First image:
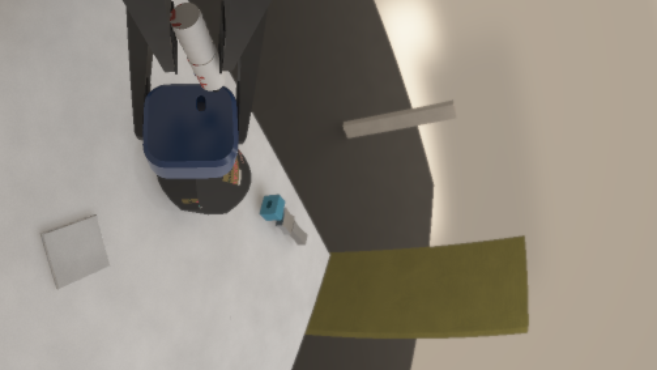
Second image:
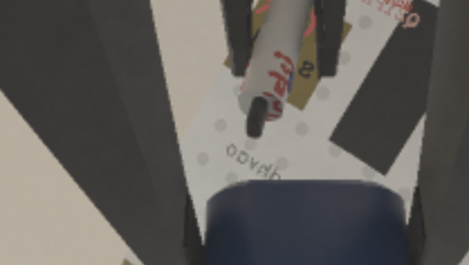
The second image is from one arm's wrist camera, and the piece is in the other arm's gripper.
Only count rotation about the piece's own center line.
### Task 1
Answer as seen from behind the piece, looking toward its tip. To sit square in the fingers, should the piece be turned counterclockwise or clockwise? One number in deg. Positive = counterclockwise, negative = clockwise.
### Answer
+1

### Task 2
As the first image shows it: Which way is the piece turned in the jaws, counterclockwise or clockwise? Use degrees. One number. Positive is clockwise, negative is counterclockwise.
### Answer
+1
